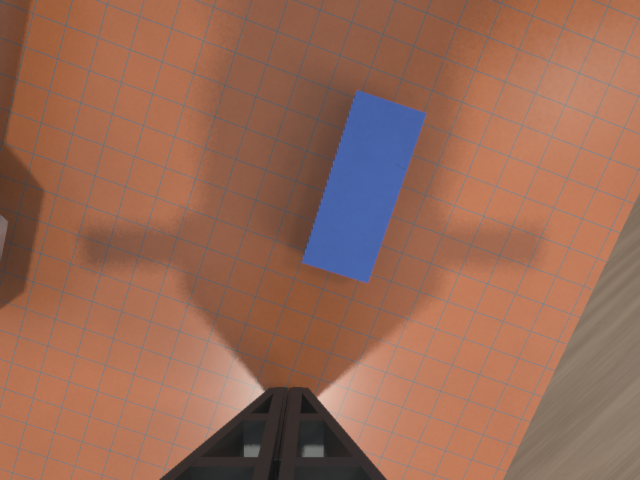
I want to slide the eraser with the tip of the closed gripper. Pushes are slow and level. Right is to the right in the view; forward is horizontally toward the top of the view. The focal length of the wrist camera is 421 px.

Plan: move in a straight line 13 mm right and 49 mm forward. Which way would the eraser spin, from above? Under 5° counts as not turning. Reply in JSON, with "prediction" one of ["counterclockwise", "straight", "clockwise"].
{"prediction": "straight"}

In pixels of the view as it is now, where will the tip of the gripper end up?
(331, 251)

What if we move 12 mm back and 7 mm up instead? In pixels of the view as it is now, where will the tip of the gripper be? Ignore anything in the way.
(287, 456)

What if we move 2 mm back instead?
(289, 410)
